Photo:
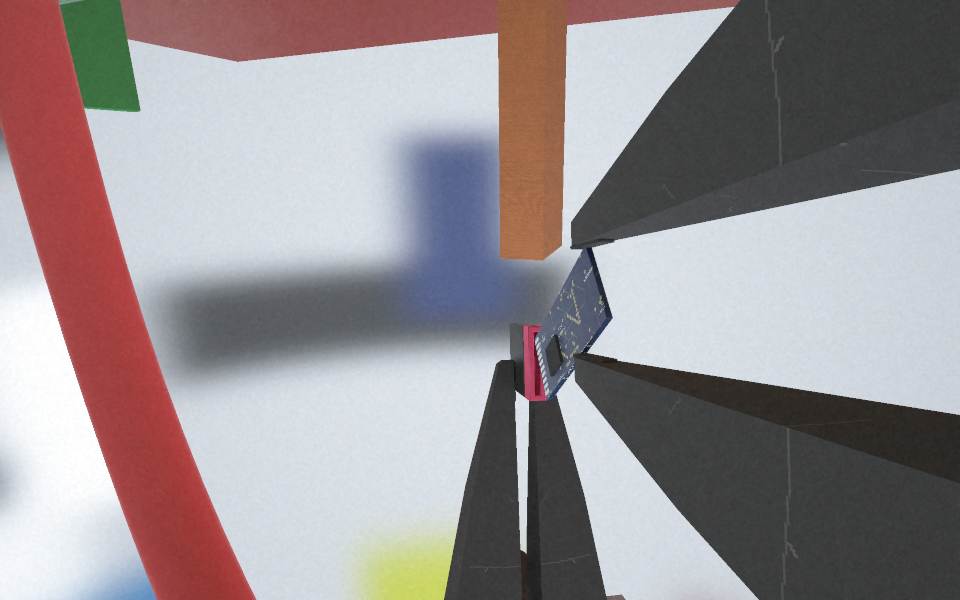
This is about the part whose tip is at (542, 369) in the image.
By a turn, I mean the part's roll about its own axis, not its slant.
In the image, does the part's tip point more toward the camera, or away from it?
Away
